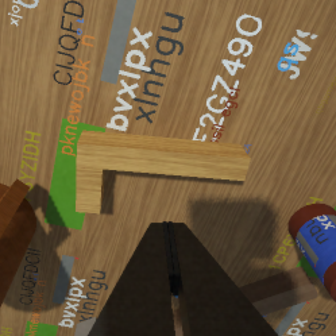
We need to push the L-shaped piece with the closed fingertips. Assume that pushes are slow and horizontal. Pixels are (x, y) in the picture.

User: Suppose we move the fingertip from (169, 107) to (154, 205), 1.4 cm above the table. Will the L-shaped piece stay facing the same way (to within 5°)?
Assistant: No.

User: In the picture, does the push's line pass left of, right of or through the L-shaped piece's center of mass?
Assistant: Right of it

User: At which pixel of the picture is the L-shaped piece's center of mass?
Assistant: (143, 162)
